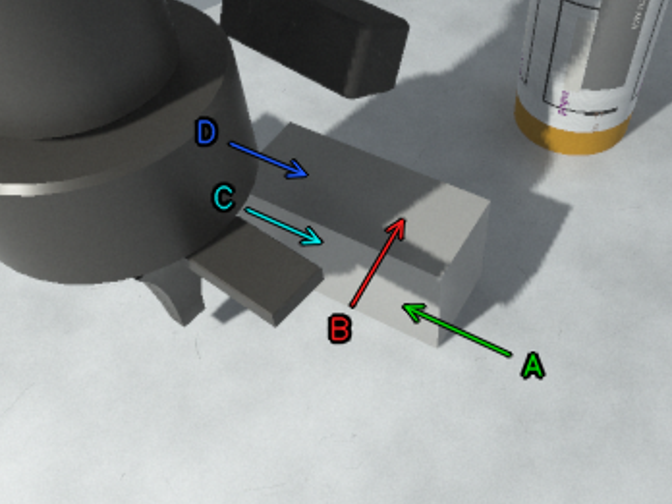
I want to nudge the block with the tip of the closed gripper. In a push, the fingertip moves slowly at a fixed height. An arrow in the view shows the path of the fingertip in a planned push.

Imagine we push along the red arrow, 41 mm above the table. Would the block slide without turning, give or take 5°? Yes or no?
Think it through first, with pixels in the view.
The push goes from (352, 305) to (402, 220).
In the view, it goes mostly up.
The center of mass is at (362, 233). Projected to the push's height, it's at (359, 202).
The push's line passes right of the center of mass.
Pushing up, right of the center of mass, turns it counterclockwise.
Answer: No
